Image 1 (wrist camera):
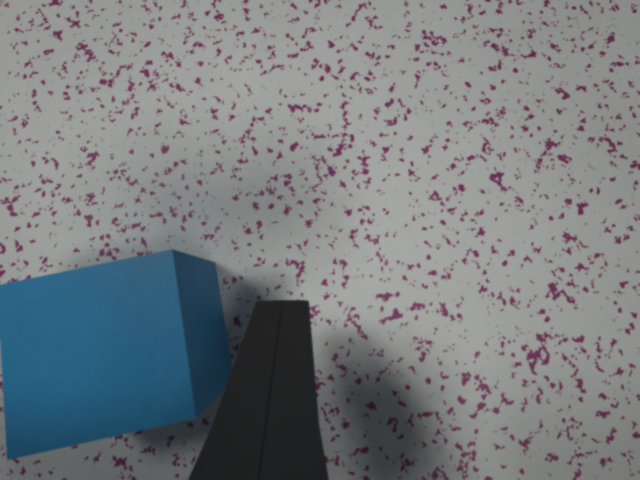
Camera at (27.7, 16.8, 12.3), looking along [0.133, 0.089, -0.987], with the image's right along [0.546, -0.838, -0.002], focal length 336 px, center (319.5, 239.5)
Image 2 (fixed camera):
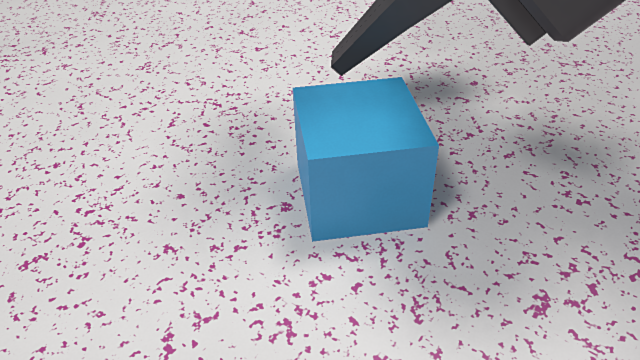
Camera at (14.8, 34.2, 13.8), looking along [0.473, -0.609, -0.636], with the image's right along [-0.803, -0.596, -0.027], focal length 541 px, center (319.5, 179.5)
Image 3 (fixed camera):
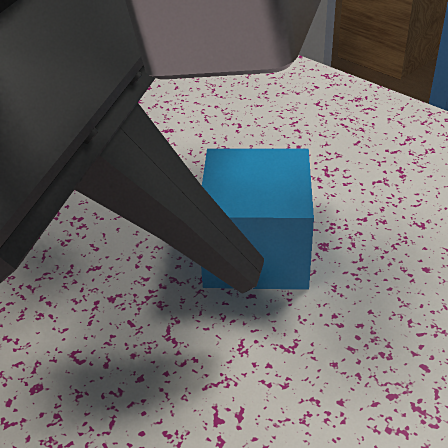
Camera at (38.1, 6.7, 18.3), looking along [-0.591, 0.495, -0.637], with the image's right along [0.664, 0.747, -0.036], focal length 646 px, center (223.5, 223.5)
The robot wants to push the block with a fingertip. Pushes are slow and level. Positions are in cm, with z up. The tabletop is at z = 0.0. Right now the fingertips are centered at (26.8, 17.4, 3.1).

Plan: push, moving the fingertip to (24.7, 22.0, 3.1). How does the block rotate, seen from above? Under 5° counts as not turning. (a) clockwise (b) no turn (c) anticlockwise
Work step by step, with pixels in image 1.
The push goes from (283, 306) to (100, 279).
In image 1, it goes mostly left.
The center of mass is at (133, 339). Projected to the push's height, it's at (107, 346).
The push's line passes above the center of mass.
Pushing left, above the center of mass, turns it counterclockwise.
Answer: c
